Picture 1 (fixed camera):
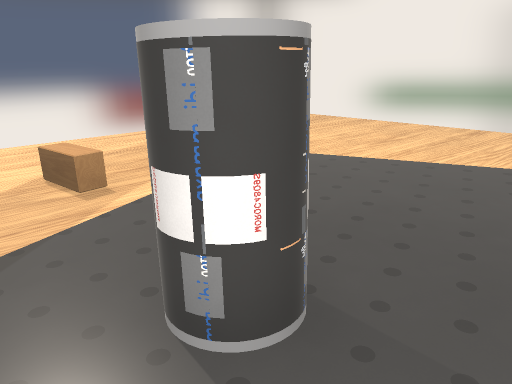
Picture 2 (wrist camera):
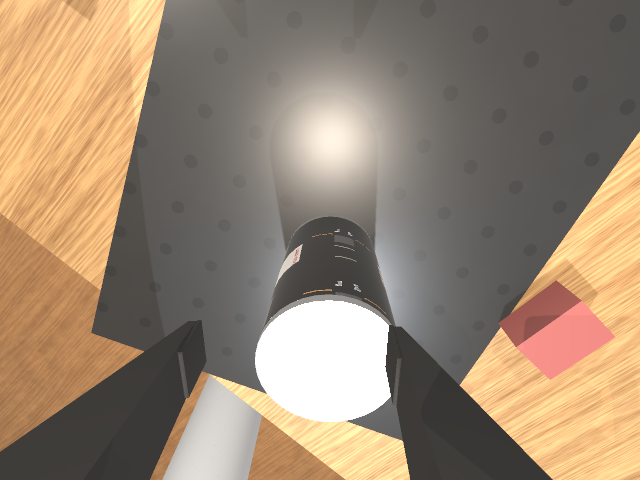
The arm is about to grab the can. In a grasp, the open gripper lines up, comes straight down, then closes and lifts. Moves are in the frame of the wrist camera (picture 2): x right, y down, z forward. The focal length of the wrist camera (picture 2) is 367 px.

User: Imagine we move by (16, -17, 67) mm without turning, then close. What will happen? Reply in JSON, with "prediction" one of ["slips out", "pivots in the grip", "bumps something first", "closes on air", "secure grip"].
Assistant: {"prediction": "slips out"}

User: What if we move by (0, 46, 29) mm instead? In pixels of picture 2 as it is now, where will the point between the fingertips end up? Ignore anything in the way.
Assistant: (300, 441)

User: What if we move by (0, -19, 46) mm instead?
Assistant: (302, 268)

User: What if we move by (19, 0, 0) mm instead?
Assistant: (357, 343)
